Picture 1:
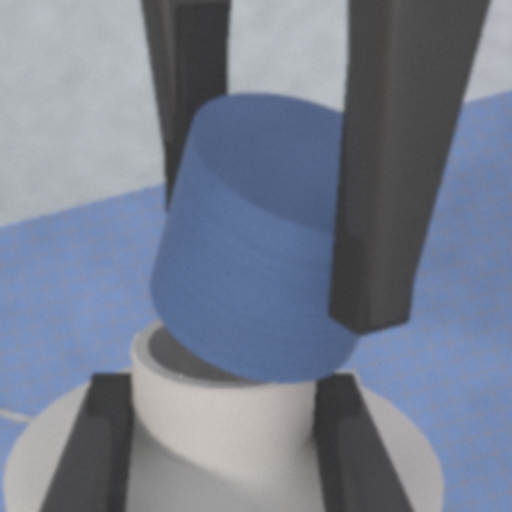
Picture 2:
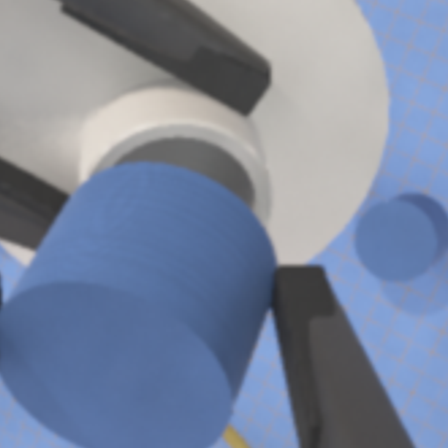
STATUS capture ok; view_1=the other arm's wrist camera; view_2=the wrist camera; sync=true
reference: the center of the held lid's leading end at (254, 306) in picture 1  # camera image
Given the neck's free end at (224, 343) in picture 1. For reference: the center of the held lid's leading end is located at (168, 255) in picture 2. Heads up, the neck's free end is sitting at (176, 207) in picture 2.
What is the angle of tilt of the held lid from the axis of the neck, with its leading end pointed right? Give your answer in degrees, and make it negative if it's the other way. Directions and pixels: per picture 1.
-15
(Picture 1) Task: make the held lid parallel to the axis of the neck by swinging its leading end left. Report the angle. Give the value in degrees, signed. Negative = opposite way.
-15
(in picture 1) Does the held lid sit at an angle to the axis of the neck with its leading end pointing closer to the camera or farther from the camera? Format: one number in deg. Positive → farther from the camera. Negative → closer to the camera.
+14
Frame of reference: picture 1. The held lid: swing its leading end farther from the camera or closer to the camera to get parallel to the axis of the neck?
closer
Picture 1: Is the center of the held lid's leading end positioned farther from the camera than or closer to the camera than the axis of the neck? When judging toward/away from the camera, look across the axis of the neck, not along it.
farther
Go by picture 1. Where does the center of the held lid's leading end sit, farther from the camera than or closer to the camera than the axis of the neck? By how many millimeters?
1.4 mm farther
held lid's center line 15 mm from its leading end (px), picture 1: (282, 235)
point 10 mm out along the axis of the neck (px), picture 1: (224, 290)
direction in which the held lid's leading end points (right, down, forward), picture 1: [-0.26, 0.67, 0.69]
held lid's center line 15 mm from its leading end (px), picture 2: (139, 314)
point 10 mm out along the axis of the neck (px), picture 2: (179, 240)
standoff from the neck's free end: 6.7 mm
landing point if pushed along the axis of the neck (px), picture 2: (166, 232)
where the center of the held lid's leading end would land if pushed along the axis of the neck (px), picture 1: (253, 340)
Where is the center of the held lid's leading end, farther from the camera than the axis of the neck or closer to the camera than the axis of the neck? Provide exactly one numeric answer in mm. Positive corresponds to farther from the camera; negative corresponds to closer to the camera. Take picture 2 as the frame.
+5.0
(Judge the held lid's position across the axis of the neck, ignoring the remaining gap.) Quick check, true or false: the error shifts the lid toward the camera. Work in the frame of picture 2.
False
